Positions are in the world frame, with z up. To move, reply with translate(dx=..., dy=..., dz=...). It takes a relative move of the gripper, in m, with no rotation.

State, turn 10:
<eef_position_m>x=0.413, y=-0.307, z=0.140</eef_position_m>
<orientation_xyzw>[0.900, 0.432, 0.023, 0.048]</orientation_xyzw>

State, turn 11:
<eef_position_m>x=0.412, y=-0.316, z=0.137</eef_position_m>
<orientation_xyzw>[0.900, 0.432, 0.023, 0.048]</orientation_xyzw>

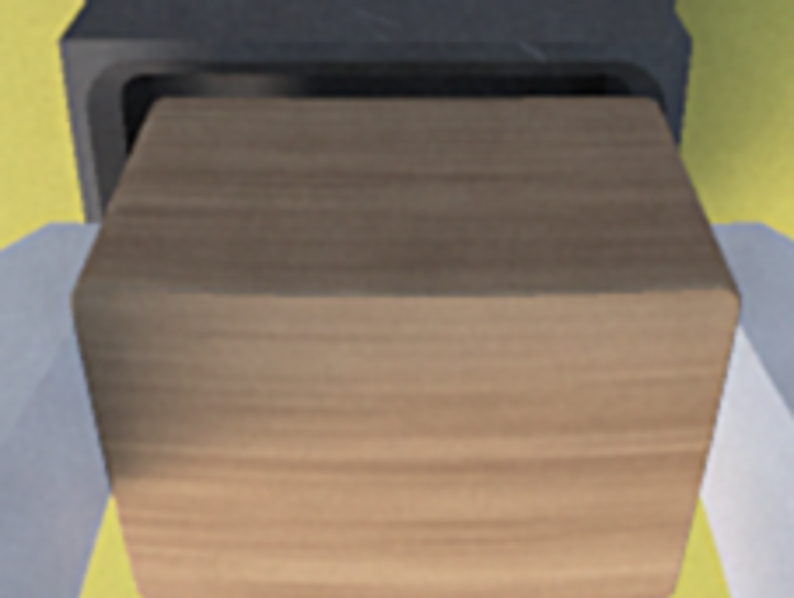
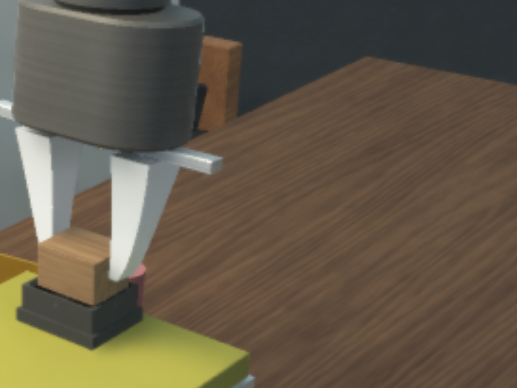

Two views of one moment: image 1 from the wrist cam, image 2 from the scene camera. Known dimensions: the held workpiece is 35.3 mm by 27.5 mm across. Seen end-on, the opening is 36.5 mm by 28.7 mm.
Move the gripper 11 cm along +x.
translate(dx=0.110, dy=0.000, dz=0.000)

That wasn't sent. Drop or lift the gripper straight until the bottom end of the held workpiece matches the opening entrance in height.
translate(dx=0.000, dy=0.000, dz=0.000)
